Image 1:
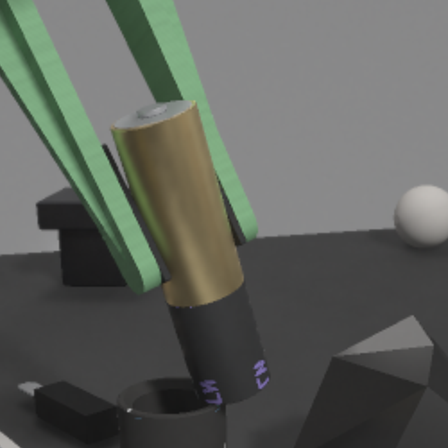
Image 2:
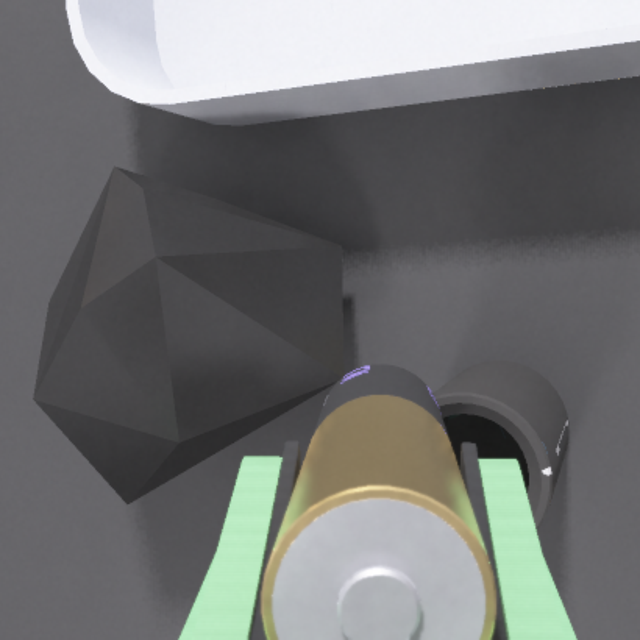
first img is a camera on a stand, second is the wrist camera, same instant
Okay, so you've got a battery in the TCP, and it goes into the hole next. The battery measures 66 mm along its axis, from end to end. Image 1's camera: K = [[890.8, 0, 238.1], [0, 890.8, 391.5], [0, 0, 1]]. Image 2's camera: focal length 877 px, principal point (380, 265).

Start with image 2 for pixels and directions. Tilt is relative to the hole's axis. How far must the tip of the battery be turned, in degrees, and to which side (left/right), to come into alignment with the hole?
16 degrees, right
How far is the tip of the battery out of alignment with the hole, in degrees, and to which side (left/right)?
16 degrees, left
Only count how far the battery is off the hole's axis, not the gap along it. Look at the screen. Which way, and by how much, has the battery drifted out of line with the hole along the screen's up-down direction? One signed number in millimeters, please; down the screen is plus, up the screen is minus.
-8.0 mm
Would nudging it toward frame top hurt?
Yes
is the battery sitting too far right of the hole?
no
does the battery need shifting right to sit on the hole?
yes
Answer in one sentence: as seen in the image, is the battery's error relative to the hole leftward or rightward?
Its error is leftward.
